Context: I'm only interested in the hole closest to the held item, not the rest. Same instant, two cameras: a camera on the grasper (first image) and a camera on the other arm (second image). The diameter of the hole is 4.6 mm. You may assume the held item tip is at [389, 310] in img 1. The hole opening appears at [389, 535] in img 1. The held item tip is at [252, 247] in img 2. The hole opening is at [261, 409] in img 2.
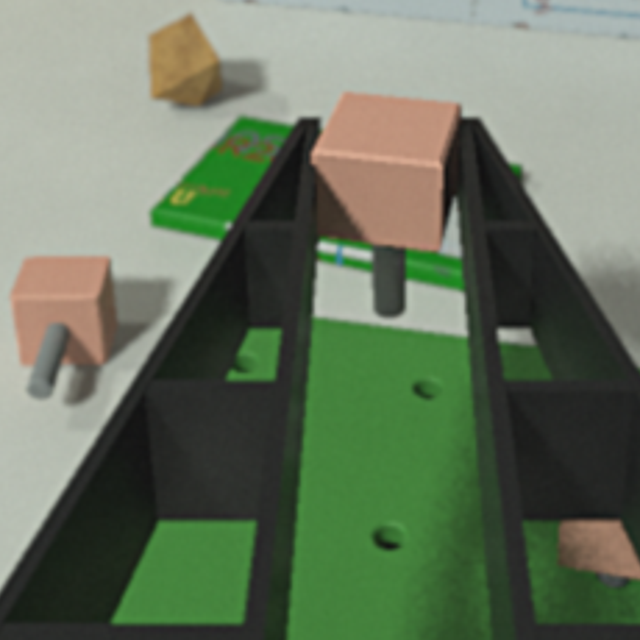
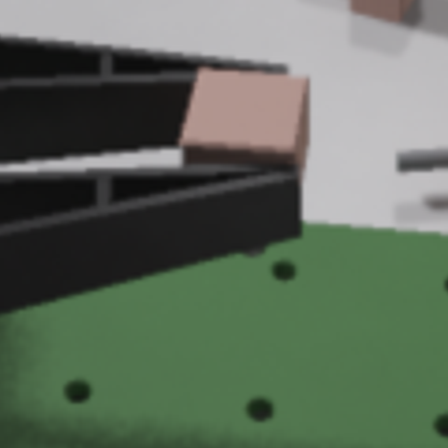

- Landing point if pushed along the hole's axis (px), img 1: [389, 535]

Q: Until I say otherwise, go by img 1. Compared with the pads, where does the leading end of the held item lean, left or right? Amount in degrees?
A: 0°
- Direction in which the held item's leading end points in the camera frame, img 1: [0.00, 0.91, 0.42]
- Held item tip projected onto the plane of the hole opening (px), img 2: [261, 409]
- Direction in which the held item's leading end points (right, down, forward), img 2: [-0.03, 0.68, 0.74]
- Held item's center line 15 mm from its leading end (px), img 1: [389, 212]
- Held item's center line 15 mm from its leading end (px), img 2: [249, 174]

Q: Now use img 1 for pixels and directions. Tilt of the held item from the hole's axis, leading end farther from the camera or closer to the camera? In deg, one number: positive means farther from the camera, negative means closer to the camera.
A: 0

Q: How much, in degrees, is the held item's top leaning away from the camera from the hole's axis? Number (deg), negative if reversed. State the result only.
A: 0
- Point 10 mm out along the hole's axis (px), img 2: [259, 372]
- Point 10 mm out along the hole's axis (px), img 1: [389, 482]
